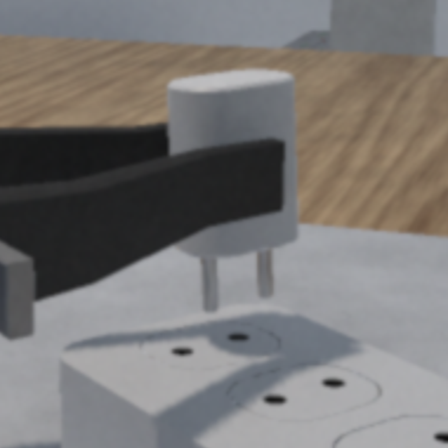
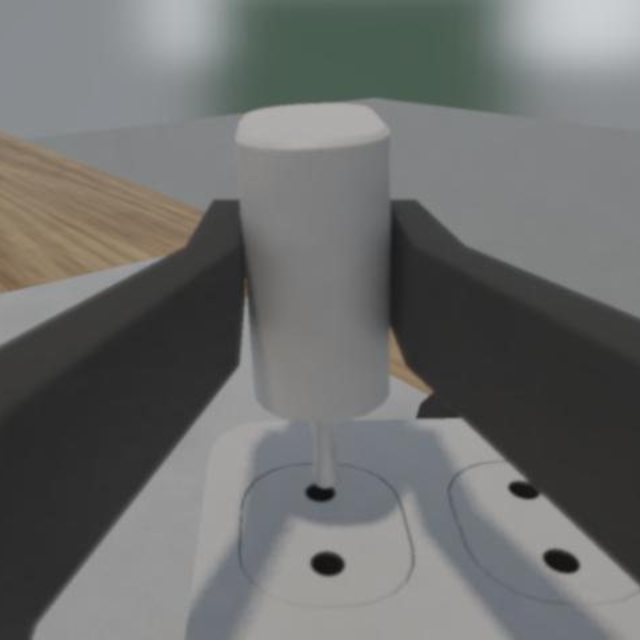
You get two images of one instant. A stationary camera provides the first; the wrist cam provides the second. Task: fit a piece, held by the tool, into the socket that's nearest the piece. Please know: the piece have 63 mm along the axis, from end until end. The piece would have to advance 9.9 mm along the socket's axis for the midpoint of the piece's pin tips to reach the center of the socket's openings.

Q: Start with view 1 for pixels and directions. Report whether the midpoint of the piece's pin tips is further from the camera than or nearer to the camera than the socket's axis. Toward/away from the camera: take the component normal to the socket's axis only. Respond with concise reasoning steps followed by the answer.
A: View 1: leading end at (238, 303), socket at (210, 344)
View 2: leading end at (321, 449), socket at (323, 525)
Let g be the gap along the axis, d the offset away from view 1's camera, and s the offset to the right in view 1
s ≈ 7.5 mm
In view 1 it looks 11.1 mm out along the axis: 0.94 g + 0.35 d = 11.1
In view 2 it looks -0.5 mm across the axis (right is positive): -0.85 d + 0.53 s = -0.5
Solving: g = 9.8 mm, d = 5.3 mm
Final answer: Further
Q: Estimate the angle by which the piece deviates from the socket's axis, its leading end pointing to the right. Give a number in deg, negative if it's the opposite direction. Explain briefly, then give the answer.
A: Leading end at (238, 303)
50 mm back along its center line: (232, 125)
If it were straight, that would be at (240, 125)
The difference has a component of 7.3 px to the left
At about 3.71 px/mm, that's 7.3 / 3.71 = 2.0 mm
Its back end leans asin(2.0 / 50) = 2° that way, so its leading end points to the right
Final answer: 2
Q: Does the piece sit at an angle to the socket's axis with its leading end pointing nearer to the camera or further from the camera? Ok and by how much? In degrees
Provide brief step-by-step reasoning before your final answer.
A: If it were straight, the piece would be seen about 71° from end-on
It's seen about 72° from end-on
Its back end leans 72 - 71 = 1° further from the camera, so its leading end points nearer to the camera
Final answer: Nearer, 1°
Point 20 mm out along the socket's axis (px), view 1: (211, 273)
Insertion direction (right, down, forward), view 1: [0.00, 0.99, 0.17]
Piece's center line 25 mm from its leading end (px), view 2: (317, 331)
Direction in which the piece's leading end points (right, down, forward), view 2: [0.06, 0.94, 0.35]
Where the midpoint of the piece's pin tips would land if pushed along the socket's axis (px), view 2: (321, 493)
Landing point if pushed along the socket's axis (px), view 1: (238, 337)
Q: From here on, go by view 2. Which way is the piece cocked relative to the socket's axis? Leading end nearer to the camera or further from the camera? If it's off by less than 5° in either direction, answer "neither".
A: neither
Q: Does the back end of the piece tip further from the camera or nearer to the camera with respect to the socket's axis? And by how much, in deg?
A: Nearer, 1°
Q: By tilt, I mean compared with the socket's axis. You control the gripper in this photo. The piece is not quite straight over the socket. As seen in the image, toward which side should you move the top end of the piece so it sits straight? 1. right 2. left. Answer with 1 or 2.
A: 1
